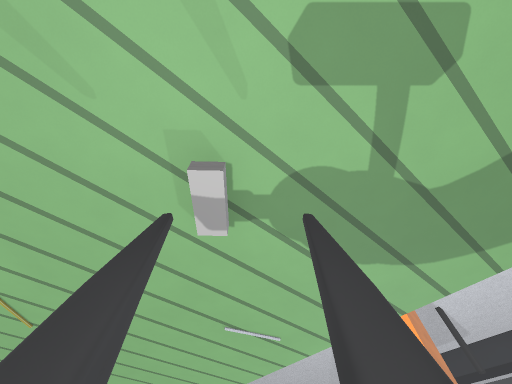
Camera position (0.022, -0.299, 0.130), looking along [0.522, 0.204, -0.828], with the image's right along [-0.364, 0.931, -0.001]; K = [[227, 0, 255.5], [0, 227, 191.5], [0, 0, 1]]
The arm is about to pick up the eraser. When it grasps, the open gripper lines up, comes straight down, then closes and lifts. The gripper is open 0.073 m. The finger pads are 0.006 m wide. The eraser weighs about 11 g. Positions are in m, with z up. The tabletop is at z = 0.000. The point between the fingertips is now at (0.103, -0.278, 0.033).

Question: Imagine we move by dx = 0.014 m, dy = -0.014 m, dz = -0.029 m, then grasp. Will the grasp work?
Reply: Yes

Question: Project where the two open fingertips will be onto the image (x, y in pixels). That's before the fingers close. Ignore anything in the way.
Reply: (161, 197) and (267, 198)

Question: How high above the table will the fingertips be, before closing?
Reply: 0.003 m
